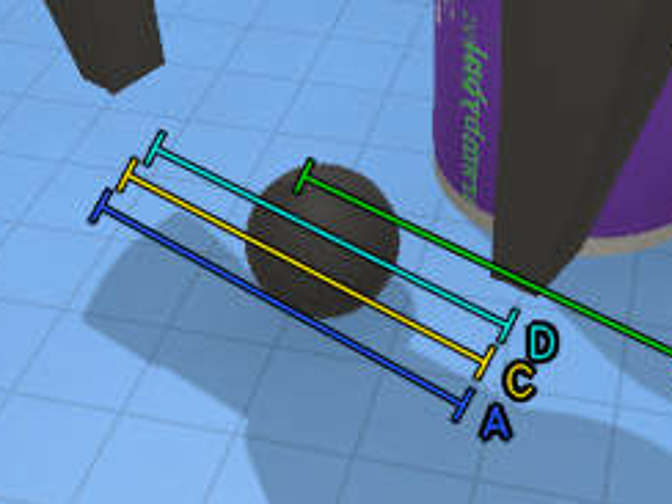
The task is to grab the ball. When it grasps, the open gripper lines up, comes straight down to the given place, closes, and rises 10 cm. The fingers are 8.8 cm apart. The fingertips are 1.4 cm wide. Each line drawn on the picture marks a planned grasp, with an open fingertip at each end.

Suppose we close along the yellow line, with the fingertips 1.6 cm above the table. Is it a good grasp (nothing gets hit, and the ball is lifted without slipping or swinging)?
Yes
